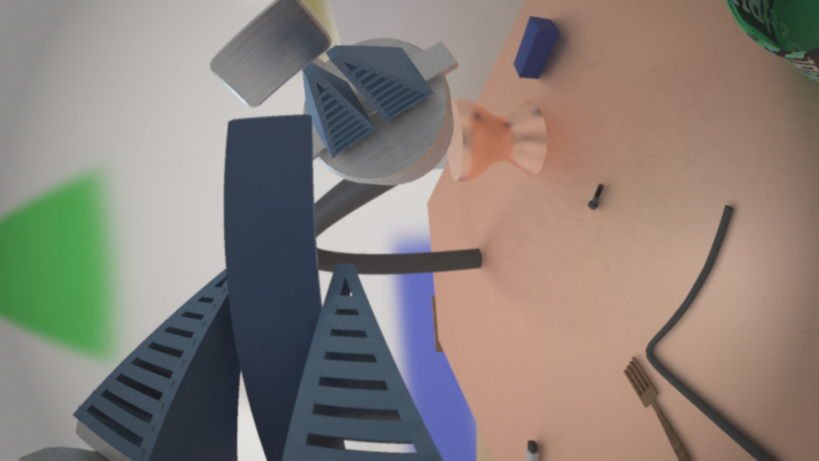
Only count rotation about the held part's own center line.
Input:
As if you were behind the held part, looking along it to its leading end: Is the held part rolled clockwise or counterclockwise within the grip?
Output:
clockwise
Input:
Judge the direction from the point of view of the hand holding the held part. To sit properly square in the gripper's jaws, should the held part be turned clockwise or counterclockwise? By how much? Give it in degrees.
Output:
counterclockwise, 18°
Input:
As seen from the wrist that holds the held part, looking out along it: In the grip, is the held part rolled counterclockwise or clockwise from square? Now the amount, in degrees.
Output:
clockwise, 18°
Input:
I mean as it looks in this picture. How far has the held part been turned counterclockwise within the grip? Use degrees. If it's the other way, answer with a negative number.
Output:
-18
